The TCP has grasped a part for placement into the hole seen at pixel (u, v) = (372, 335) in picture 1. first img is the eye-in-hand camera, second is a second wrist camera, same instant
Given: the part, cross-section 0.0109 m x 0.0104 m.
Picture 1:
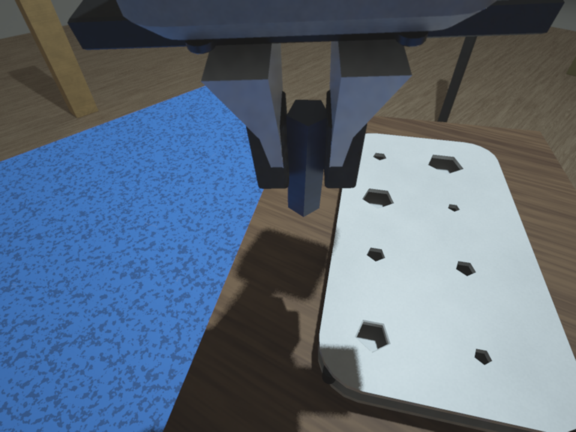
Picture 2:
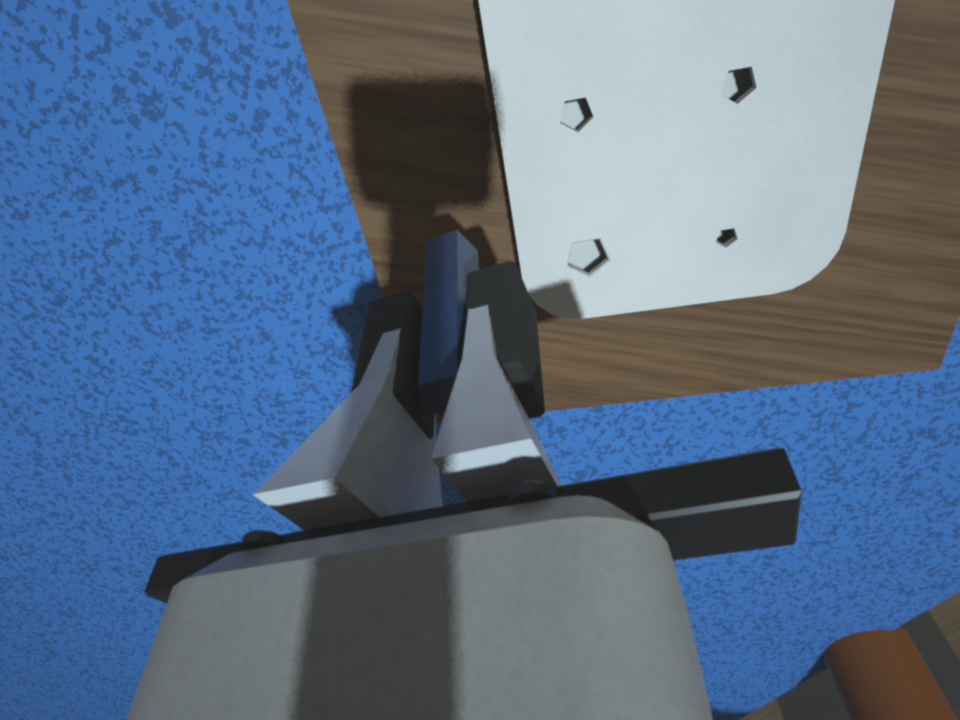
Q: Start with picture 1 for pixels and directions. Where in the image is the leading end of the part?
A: (303, 203)
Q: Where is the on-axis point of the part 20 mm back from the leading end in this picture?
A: (305, 164)
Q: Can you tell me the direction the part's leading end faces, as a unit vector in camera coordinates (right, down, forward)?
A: [0.01, 0.57, 0.82]
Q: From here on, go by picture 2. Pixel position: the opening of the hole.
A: (587, 257)
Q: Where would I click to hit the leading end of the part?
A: (450, 252)
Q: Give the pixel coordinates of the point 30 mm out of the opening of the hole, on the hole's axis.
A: (601, 314)
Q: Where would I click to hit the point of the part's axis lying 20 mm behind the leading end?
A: (450, 316)
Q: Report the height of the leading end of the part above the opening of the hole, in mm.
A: 36.7
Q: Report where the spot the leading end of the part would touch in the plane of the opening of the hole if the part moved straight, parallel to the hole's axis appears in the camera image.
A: (462, 190)
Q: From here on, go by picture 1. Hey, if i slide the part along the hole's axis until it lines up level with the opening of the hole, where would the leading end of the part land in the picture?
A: (301, 267)
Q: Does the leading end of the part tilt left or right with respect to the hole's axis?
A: Left
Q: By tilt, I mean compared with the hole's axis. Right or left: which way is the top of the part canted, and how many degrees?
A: Right, 3 degrees
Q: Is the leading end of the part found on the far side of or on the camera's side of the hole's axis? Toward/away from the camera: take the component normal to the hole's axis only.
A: Far side
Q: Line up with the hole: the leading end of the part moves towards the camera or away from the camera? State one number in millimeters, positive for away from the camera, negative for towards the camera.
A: -23.9
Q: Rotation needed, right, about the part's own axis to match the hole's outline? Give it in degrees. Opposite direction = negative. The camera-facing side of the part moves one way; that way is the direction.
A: -10
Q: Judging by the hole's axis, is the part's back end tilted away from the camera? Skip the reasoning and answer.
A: No
